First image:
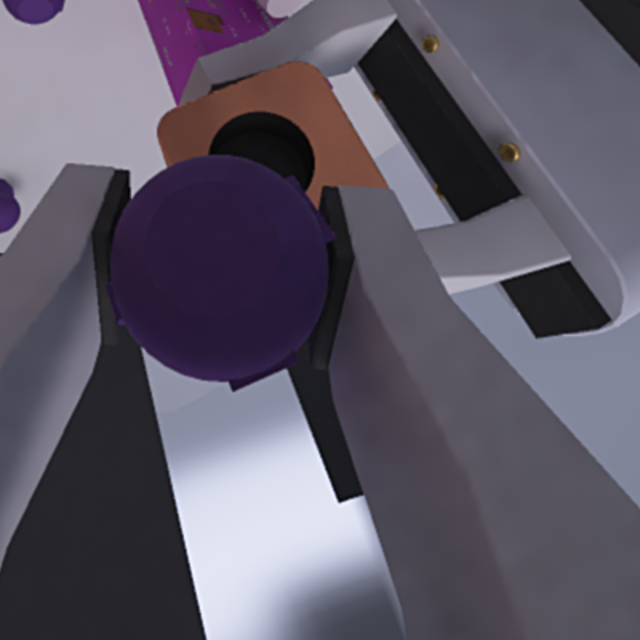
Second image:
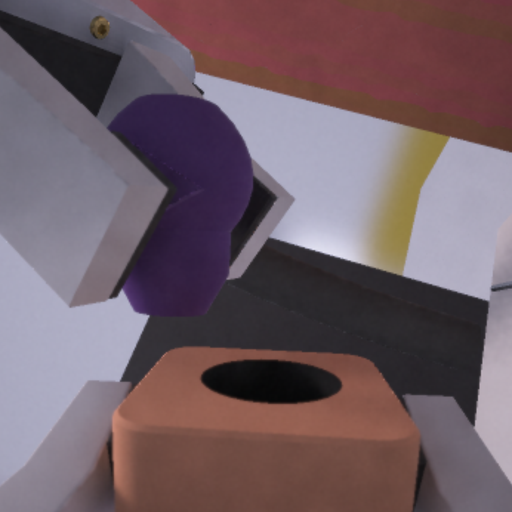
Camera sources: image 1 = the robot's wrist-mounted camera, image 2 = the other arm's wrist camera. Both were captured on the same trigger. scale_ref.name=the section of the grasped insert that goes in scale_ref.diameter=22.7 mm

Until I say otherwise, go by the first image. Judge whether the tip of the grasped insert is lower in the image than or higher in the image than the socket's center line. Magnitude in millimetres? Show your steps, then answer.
Tip at (225, 281), socket at (261, 160)
Gap along the axis ≈ 7.2 mm
Pushed straight in, it lands at (224, 285)
Its miss has a component of 124.2 px down in the image
Scale that way ≈ 4.84 px/mm
Offset = 124.2 / 4.84 = 25.7 mm
Final answer: 25.7 mm lower
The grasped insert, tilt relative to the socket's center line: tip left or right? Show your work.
Tip at (225, 281)
30 mm back along its center line: (215, 257)
If it were straight, that would be at (226, 258)
The difference has a component of 10.5 px left
At about 7.54 px/mm, that's 10.5 / 7.54 = 1.4 mm
Its rear end leans asin(1.4 / 30) = 3° that way, so its tip points right
Final answer: right
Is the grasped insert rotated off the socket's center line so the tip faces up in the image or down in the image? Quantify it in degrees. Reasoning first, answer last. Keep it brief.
Tip at (225, 281)
30 mm back along its center line: (215, 257)
If it were straight, that would be at (226, 258)
The difference has a component of 1.4 px up in the image
At about 7.73 px/mm, that's 1.4 / 7.73 = 0.2 mm
Its rear end leans asin(0.2 / 30) = 0° that way
Final answer: 0°
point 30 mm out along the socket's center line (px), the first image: (273, 102)
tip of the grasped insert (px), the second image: (170, 311)
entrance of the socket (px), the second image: (270, 378)
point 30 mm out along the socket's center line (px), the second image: (278, 188)
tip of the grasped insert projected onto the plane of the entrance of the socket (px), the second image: (170, 346)
